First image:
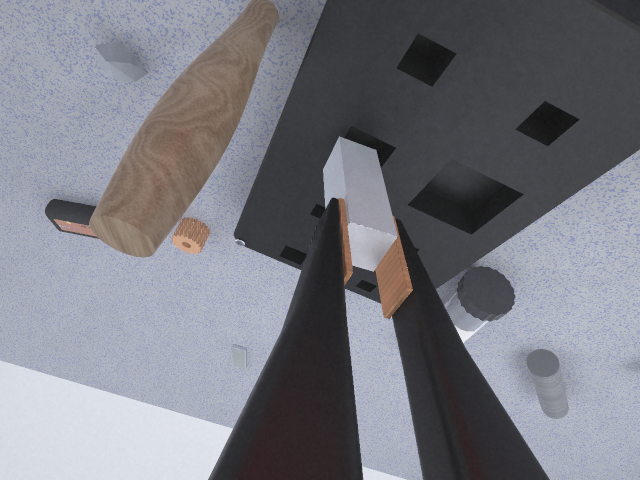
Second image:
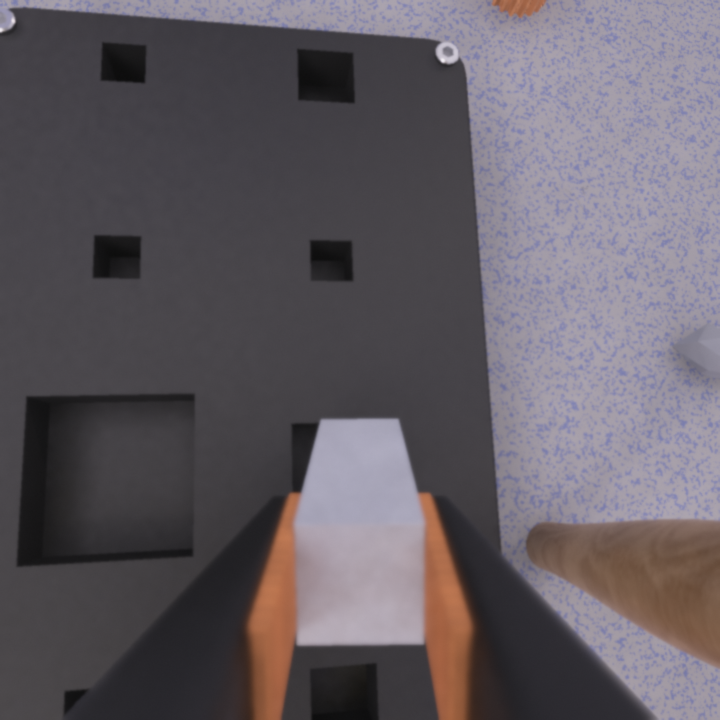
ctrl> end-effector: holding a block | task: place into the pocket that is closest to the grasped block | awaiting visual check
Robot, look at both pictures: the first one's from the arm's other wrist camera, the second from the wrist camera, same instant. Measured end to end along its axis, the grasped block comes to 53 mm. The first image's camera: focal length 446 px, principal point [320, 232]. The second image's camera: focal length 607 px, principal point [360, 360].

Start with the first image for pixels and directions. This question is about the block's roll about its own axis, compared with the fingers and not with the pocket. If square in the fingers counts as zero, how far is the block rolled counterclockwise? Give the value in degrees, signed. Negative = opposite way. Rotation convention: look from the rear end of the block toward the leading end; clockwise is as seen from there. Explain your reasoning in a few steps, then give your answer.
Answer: Across its leading end, its midline runs from [330, 153] to [367, 166]
Square in the fingers, that would run from [331, 153] to [367, 166]
So it's rolled about 1° counterclockwise
Final answer: 1

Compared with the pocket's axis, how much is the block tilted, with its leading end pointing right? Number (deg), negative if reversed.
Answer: -13

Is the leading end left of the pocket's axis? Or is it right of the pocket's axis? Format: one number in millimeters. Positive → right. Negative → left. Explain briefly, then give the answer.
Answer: Leading end at [349, 159], pocket at [363, 152]
Gap along the axis ≈ 4.7 mm
Pushed straight in, it lands at [351, 152]
Its miss has a component of 11.4 px left
Scale that way ≈ 2.46 px/mm
Offset = 11.4 / 2.46 = 4.6 mm
Final answer: -4.6

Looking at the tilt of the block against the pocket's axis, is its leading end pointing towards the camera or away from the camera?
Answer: Away

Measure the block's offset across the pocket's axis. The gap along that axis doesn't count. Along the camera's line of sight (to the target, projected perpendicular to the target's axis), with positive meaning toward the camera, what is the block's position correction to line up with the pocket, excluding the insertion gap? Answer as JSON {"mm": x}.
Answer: {"mm": 1.2}

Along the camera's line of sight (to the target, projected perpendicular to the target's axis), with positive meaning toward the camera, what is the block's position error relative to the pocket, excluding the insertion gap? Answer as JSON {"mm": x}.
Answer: {"mm": -1.2}
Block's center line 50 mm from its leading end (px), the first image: [361, 241]
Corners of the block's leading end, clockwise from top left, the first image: [339, 136], [376, 150], [358, 181], [323, 169]
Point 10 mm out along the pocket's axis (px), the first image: [358, 170]
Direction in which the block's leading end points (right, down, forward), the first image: [-0.03, -0.64, 0.77]
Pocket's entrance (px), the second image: [337, 467]
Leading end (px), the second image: [360, 456]
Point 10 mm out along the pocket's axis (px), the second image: [343, 467]
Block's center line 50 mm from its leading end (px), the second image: [360, 573]
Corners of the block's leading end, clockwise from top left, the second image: [321, 419], [398, 418], [398, 492], [322, 493]
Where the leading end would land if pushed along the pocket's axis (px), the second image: [356, 456]

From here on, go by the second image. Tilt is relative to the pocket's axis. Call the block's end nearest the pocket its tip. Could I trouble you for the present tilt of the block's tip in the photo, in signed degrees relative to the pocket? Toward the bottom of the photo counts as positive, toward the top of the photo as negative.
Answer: -19°
